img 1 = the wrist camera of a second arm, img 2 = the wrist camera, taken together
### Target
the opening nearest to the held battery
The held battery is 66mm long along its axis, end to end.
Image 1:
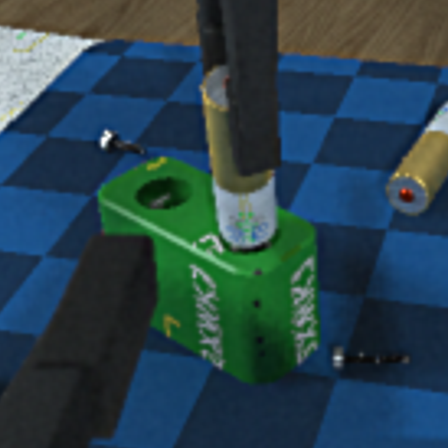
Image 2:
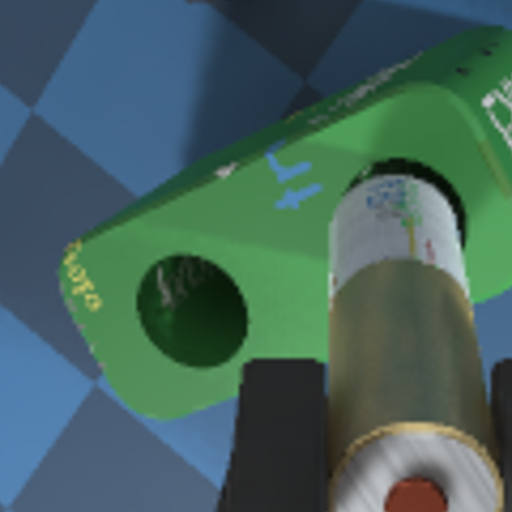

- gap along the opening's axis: 5 mm
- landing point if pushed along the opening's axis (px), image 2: [402, 221]
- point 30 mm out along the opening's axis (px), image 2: [335, 295]
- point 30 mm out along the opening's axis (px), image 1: [242, 155]
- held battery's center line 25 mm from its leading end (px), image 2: [400, 314]
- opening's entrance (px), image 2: [403, 222]
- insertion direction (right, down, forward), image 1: [0.01, 0.88, 0.47]
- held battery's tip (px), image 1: [247, 223]
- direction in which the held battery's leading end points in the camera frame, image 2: [0.00, -0.38, 0.93]
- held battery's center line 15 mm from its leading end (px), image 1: [245, 194]
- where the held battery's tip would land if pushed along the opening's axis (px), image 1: [248, 235]
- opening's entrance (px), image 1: [248, 235]
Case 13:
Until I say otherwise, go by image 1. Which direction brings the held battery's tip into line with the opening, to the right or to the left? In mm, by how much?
0 mm
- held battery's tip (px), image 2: [393, 232]
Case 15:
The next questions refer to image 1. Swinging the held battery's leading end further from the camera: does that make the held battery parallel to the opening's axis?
no
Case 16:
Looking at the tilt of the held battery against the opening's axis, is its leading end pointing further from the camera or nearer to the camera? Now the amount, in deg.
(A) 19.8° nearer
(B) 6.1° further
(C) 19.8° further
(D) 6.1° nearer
C
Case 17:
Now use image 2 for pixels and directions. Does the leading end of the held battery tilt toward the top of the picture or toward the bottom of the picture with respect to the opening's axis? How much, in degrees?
5.0° up
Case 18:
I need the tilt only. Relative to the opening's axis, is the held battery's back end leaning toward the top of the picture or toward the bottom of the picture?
down
